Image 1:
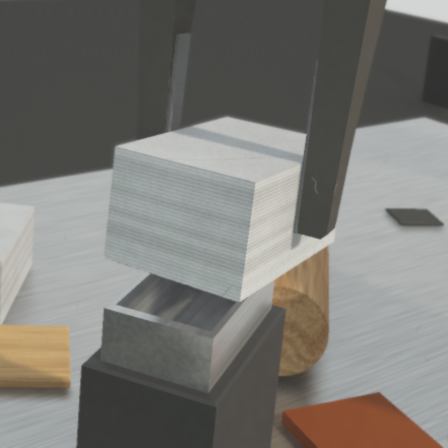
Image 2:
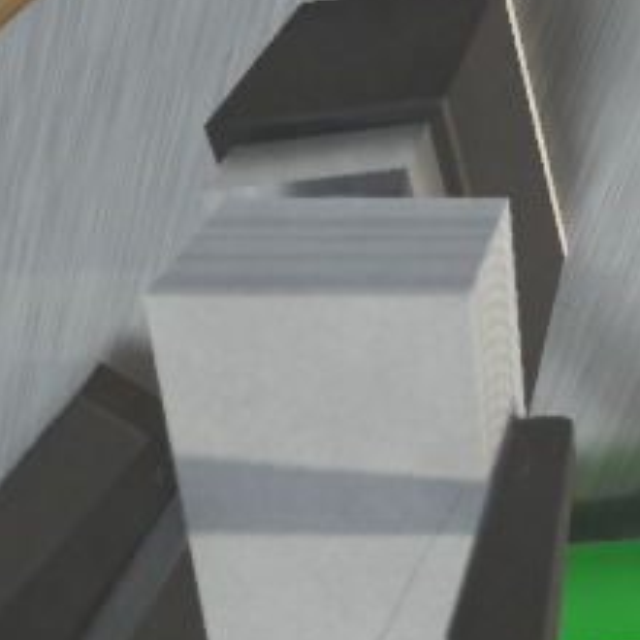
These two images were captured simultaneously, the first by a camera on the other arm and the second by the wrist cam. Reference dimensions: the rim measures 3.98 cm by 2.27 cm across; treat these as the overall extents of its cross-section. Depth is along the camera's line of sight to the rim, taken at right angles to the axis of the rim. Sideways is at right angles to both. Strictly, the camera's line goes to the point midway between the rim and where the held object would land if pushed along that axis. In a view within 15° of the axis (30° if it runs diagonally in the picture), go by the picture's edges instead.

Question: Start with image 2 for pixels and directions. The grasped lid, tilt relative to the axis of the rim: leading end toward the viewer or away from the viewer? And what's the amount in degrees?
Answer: 4 deg away
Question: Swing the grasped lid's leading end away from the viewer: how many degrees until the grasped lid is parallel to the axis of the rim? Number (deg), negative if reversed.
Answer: -4
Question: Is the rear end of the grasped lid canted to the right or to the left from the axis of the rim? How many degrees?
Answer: 2 deg left
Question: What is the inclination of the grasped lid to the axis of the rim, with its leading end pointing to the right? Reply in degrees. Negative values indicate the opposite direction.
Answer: +2
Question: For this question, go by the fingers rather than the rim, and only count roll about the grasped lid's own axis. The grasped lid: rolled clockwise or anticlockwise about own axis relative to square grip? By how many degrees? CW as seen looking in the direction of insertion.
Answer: 1 deg clockwise
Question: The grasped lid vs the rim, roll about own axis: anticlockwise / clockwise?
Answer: Clockwise
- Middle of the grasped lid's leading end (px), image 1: (225, 250)
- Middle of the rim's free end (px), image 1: (195, 283)
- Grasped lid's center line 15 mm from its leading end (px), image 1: (235, 177)
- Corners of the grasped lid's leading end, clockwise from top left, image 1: (103, 258), (215, 209), (333, 242), (239, 303)
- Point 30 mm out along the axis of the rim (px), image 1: (208, 145)
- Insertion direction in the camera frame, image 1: [-0.07, 0.97, 0.24]
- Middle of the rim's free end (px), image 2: (351, 334)
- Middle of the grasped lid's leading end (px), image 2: (390, 390)
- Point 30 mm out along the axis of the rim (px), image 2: (273, 508)
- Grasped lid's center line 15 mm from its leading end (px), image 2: (355, 470)
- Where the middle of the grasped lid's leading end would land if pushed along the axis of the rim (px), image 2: (409, 340)
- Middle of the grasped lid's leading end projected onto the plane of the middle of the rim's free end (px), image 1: (221, 294)
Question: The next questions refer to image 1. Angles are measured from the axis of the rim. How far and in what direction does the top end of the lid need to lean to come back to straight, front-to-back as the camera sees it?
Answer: 4° toward the camera
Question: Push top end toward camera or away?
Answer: toward
